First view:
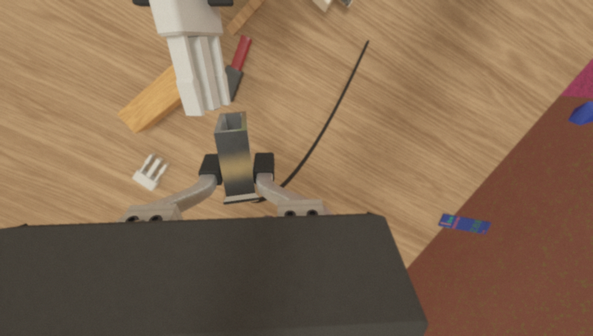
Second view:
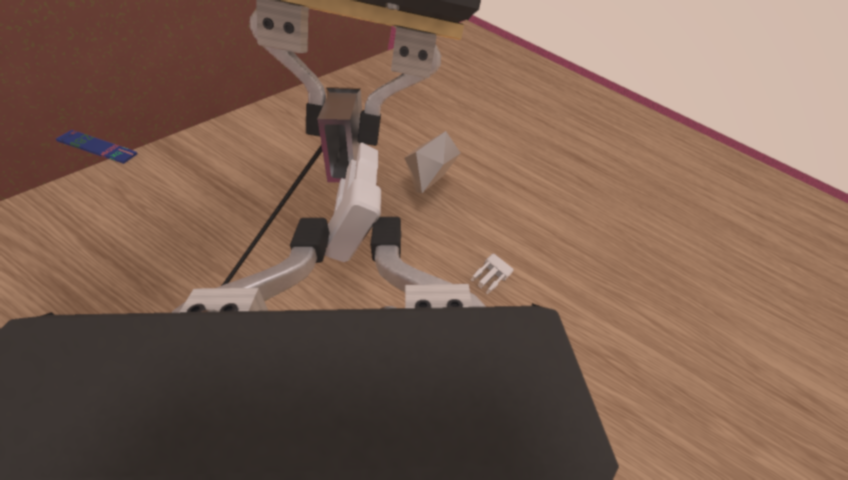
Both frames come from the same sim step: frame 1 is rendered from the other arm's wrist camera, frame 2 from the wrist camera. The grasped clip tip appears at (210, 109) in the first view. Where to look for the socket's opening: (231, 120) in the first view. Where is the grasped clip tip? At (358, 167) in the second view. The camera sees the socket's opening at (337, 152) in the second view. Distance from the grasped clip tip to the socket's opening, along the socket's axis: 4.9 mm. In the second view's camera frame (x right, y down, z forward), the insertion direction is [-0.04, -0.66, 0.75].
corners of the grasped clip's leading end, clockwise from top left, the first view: (185, 115), (217, 104), (231, 104), (201, 115)
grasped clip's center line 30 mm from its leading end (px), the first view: (193, 33)
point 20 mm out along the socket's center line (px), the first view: (224, 73)
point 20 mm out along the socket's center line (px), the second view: (330, 177)
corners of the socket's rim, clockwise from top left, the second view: (323, 124), (345, 124), (350, 178), (331, 178)
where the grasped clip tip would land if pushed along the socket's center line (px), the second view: (359, 161)
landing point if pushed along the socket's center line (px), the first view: (212, 120)

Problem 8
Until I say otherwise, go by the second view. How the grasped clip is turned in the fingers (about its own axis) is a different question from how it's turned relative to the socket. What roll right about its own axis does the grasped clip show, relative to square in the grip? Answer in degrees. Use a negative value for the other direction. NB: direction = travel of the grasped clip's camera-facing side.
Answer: +31.4

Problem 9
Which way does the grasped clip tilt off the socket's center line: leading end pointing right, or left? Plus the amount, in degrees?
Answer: left, 1.9°

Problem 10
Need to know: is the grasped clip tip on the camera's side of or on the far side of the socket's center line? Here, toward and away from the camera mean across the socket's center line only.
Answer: far side

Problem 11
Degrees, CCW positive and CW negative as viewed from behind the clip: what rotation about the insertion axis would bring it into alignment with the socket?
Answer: 28.9°

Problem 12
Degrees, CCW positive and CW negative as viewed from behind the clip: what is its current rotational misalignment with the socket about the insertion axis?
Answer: -28.9°

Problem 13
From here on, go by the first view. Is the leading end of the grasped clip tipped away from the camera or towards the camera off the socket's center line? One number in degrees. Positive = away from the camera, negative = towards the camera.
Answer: -2.4

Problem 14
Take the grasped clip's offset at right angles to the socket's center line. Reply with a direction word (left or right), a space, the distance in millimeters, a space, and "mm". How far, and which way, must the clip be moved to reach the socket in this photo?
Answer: right 8.5 mm

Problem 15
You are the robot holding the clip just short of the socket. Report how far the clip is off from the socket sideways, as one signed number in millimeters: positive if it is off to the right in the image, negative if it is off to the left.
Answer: -8.5 mm
